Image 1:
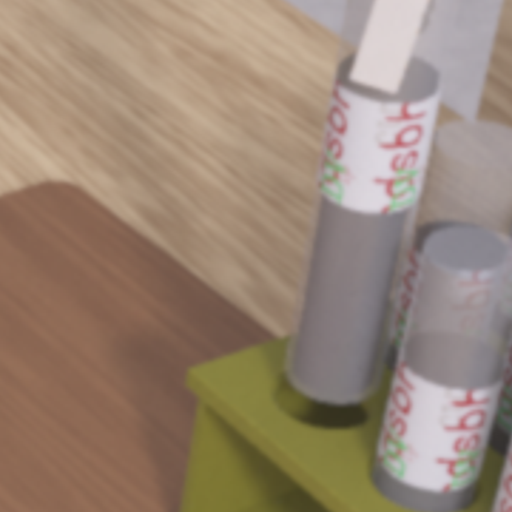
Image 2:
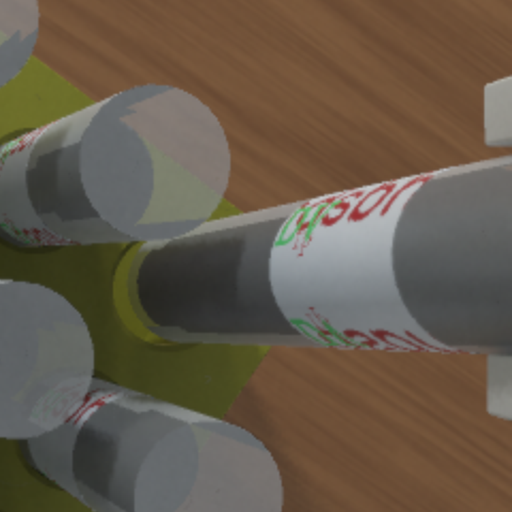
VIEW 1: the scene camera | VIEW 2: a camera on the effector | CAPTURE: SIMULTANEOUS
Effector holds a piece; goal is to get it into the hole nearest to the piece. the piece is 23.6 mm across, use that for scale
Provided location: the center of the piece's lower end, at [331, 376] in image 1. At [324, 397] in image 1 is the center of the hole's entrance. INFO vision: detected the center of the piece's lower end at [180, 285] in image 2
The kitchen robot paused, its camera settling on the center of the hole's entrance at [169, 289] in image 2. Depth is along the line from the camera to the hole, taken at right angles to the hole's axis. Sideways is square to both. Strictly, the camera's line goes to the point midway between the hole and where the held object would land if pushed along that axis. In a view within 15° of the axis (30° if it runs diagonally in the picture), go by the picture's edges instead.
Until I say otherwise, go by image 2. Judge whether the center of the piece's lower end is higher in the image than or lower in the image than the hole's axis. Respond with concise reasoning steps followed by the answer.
Tip at [180, 285], hole at [169, 289]
Gap along the axis ≈ 7.9 mm
Pushed straight in, it lands at [165, 284]
Its miss has a component of 4.9 px toward the top of the picture
Scale that way ≈ 4.61 px/mm
Offset = 4.9 / 4.61 = 1.1 mm
Final answer: Higher

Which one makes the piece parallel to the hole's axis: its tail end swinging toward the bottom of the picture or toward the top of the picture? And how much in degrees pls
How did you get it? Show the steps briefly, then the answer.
Tip at [180, 285]
50 mm back along its center line: [308, 274]
If it were straight, that would be at [307, 293]
The difference has a component of 19.1 px toward the top of the picture
At about 6.17 px/mm, that's 19.1 / 6.17 = 3.1 mm
Its tail end leans asin(3.1 / 50) = 4° that way, so its tip points toward the bottom of the picture
Final answer: 4° down
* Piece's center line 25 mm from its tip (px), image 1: [346, 299]
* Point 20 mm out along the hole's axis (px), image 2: [210, 292]
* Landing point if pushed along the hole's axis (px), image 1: [326, 400]
